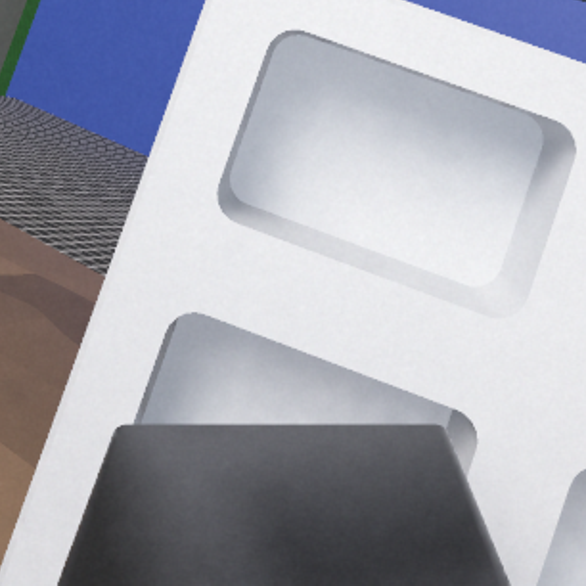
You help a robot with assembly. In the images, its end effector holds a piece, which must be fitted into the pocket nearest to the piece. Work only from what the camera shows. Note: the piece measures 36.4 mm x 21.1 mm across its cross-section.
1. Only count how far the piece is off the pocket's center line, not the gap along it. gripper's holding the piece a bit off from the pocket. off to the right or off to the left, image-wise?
to the left
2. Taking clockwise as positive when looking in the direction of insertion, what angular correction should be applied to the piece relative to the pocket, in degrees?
19.6°
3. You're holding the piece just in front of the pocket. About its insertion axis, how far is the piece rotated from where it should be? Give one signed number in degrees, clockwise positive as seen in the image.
-19.6°
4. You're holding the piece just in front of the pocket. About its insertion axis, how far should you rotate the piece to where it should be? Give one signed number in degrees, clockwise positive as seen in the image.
+19.6°
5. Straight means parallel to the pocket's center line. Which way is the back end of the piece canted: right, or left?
It's canted right.
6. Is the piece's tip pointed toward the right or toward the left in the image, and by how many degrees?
Toward the left, 3.0°
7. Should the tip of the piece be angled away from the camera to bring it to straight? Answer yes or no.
yes
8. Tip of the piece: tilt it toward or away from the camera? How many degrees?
Away, 3.7°
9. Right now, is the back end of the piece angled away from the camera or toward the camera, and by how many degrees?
Away from the camera, 3.7 degrees
